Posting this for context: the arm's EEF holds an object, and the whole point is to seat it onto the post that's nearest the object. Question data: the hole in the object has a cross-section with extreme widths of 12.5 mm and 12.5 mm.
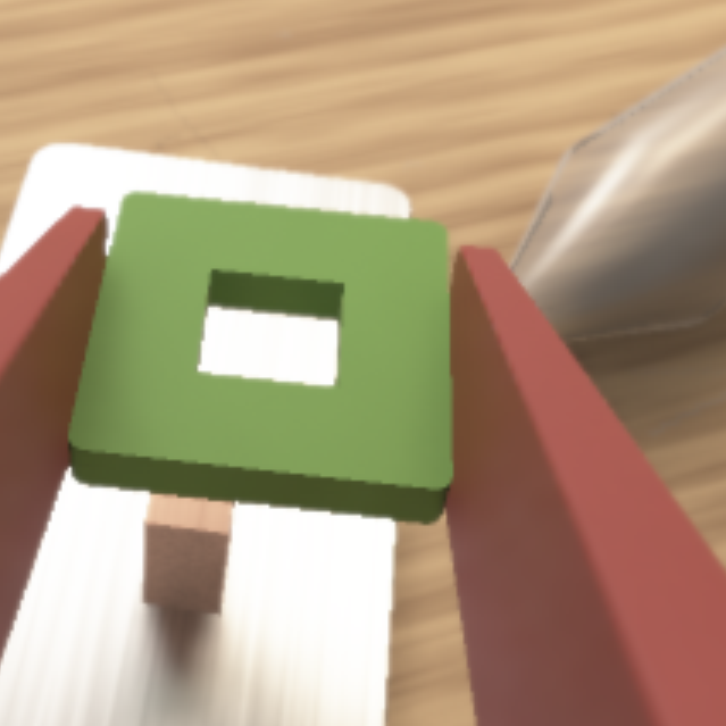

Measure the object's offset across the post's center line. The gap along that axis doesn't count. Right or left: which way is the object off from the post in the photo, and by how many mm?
Right, 6 mm

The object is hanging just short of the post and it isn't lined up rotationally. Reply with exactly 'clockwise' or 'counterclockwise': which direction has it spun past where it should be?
counterclockwise

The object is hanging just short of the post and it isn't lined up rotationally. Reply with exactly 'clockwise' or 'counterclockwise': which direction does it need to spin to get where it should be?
clockwise

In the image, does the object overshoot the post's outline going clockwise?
No.
